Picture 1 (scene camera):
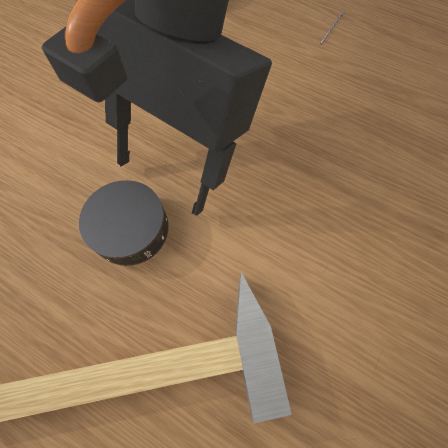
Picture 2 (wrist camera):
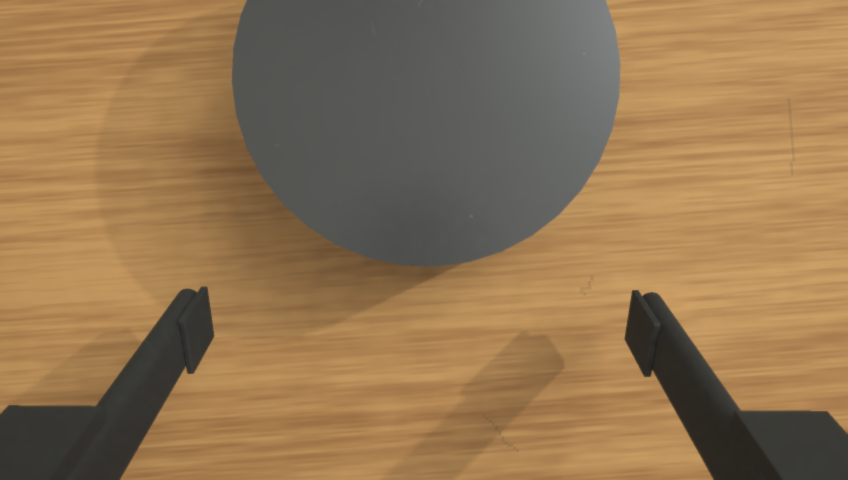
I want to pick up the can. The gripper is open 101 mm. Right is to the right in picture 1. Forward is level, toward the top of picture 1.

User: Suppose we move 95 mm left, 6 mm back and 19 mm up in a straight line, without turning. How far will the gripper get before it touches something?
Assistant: About 30 mm
